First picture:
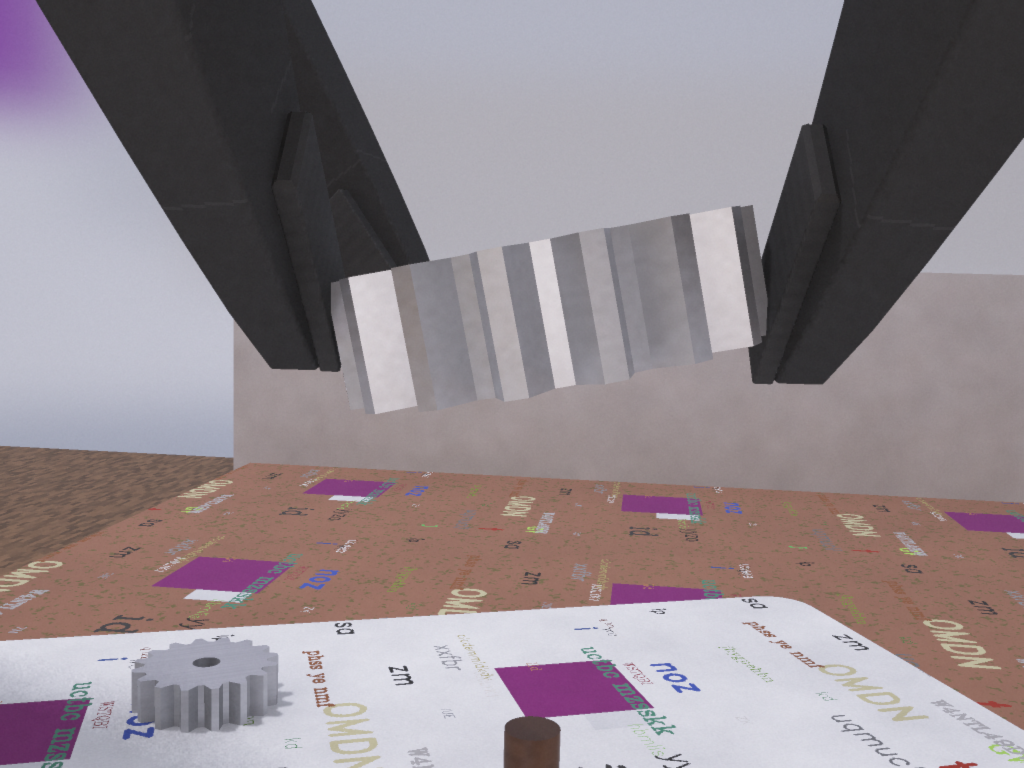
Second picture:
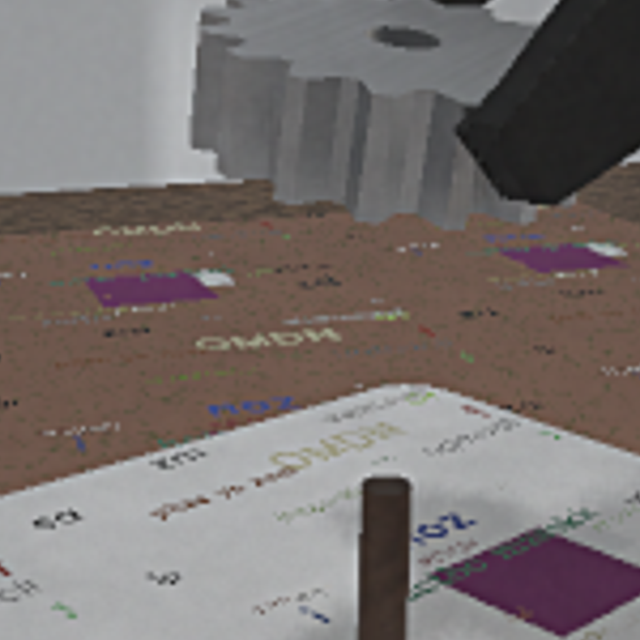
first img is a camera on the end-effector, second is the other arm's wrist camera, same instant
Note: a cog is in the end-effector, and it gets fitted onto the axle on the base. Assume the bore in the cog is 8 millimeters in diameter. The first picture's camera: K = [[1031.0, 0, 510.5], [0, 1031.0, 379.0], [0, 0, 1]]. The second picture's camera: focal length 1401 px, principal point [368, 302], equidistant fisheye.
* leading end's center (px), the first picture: [558, 367]
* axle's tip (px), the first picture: [532, 728]
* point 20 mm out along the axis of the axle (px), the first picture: [538, 538]
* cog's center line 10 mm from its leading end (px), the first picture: [540, 268]
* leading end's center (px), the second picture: [387, 148]
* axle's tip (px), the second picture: [386, 484]
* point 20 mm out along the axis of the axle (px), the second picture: [391, 312]
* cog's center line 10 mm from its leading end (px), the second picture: [400, 58]
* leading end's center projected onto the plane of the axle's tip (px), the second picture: [378, 480]
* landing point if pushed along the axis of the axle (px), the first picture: [547, 727]
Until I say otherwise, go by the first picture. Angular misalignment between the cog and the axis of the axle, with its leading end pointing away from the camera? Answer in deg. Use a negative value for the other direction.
1
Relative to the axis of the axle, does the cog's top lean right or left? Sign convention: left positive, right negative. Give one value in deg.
12
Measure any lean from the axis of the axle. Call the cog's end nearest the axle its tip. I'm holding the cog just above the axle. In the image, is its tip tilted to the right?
Yes
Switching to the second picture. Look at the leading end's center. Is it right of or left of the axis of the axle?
left
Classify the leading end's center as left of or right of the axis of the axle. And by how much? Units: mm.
1.0 mm left
